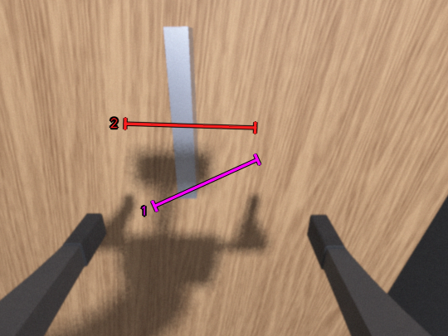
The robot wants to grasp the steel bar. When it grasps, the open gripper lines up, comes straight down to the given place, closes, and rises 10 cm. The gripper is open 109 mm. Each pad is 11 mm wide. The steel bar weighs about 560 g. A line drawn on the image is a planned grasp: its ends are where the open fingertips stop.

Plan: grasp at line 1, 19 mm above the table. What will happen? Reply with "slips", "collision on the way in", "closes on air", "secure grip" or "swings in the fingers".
swings in the fingers
